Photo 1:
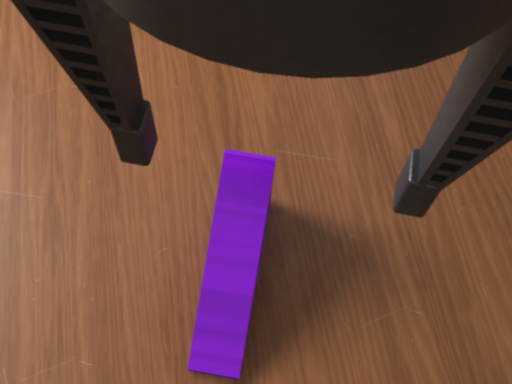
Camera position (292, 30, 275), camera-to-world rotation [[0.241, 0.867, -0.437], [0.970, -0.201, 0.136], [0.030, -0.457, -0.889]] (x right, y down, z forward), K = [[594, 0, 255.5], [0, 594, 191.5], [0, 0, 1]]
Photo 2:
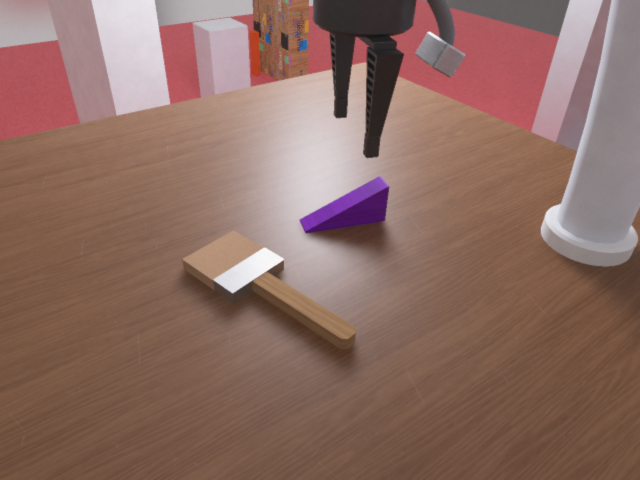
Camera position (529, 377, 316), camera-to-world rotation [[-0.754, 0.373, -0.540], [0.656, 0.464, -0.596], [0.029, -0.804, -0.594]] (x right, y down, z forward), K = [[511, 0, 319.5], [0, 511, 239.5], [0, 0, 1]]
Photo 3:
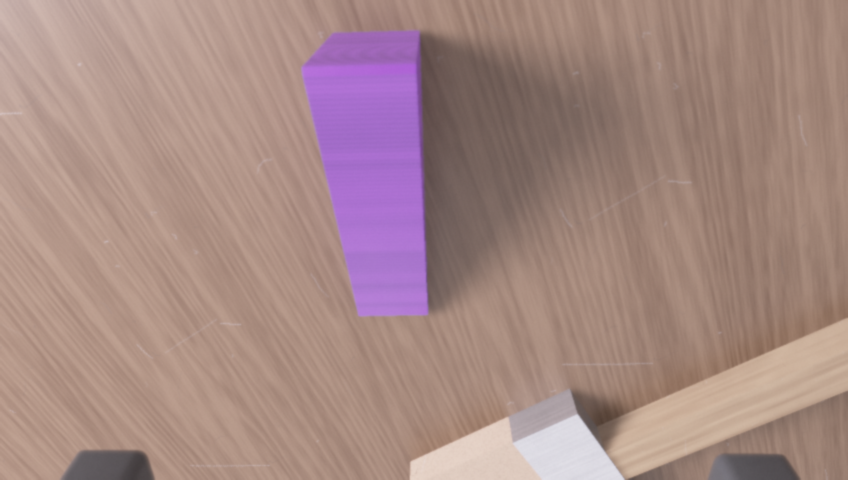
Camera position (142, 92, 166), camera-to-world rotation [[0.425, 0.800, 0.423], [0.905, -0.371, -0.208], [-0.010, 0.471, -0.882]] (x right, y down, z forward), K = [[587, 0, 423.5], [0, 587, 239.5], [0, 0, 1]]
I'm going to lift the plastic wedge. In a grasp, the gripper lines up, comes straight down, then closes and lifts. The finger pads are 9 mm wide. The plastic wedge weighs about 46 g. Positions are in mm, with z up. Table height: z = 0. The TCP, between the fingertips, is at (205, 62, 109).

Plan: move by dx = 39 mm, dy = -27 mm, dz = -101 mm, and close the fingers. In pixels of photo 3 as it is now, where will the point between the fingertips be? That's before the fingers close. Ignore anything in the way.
(406, 322)

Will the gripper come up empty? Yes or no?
Yes

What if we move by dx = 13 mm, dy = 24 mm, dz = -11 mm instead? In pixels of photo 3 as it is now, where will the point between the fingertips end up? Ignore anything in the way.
(601, 428)

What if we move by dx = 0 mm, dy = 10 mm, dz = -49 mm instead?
(473, 273)
